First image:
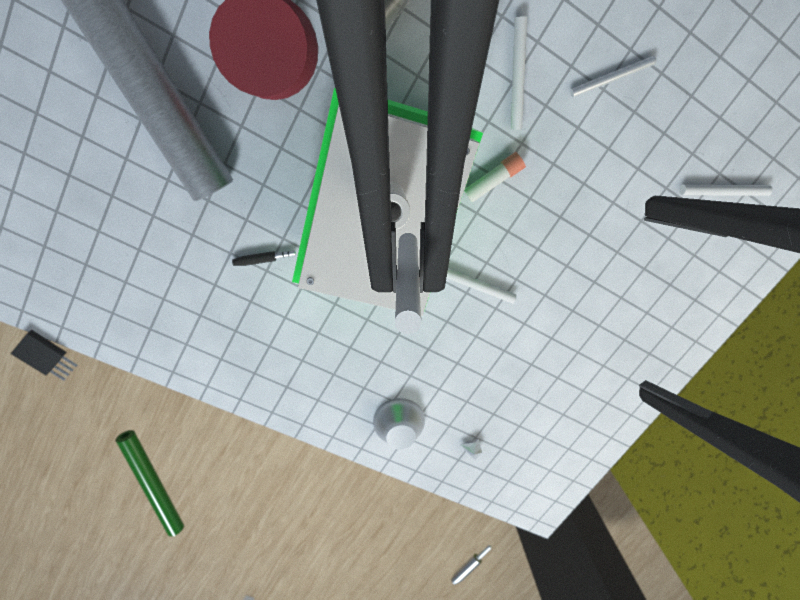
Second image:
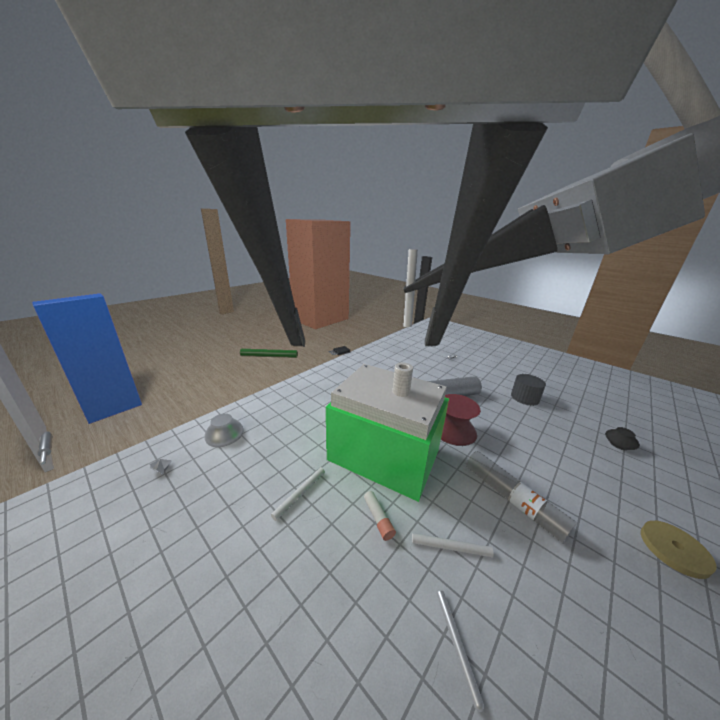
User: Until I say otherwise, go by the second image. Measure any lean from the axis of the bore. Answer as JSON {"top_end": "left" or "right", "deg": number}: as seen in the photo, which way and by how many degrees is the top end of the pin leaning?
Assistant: {"top_end": "left", "deg": 2}
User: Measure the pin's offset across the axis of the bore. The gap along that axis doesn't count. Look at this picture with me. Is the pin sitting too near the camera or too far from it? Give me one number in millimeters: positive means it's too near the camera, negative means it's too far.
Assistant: +3.4 mm
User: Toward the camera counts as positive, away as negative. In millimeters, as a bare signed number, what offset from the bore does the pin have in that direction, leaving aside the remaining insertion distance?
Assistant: 3.4
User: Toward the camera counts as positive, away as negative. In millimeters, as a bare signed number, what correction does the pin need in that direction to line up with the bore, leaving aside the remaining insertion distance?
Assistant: -3.4
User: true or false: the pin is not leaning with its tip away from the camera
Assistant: true
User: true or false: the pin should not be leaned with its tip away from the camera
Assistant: false
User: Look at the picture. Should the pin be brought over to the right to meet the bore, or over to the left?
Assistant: right
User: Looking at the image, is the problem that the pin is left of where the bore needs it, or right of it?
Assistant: It's left of it.
